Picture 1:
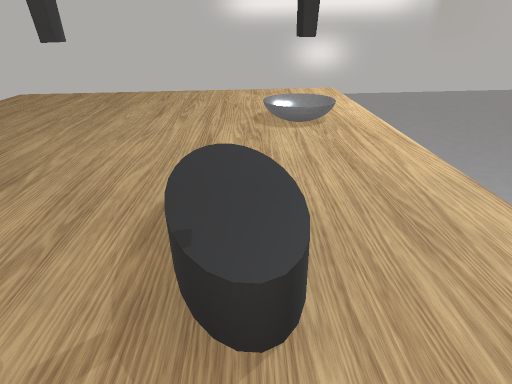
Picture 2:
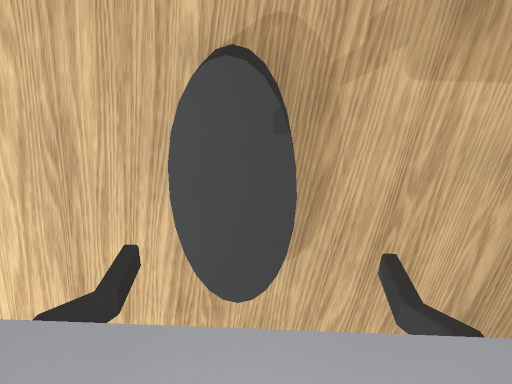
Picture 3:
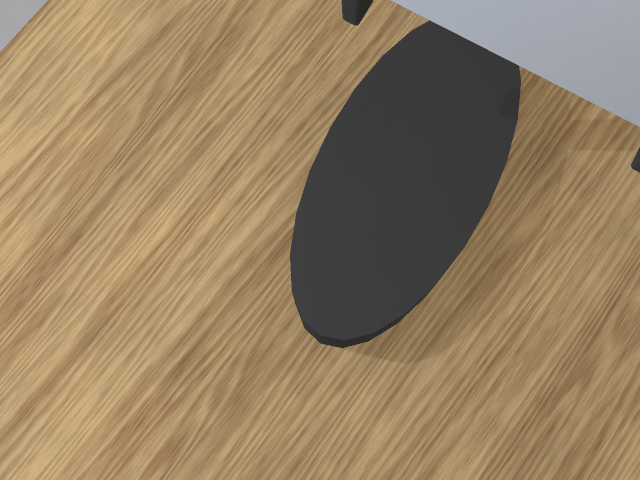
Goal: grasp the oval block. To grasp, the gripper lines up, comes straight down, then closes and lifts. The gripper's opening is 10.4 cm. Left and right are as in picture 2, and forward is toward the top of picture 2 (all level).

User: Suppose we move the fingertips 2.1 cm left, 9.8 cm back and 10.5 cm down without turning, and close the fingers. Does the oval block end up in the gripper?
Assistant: No

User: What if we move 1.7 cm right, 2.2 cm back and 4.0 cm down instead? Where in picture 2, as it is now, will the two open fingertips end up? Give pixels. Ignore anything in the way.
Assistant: (195, 245) and (387, 252)

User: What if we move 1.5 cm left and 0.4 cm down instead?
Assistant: (108, 251) and (344, 259)

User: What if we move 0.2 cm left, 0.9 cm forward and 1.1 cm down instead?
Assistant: (139, 225) and (371, 233)

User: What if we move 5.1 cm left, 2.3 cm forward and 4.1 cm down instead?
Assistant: (55, 167) and (264, 174)

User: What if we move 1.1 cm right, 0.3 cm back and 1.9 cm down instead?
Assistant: (174, 238) and (393, 245)

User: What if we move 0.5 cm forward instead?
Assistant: (138, 247) and (381, 256)
